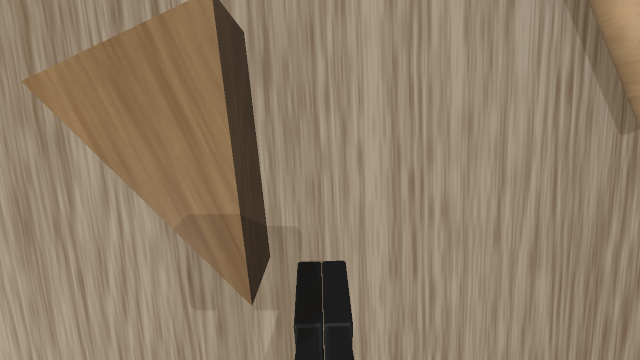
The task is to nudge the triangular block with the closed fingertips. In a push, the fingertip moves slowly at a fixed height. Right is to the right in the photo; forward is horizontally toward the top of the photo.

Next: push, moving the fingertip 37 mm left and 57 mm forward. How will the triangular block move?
It slides along with almost no turn.

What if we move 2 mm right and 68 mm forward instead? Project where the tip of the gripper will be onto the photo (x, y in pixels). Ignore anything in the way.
(329, 93)
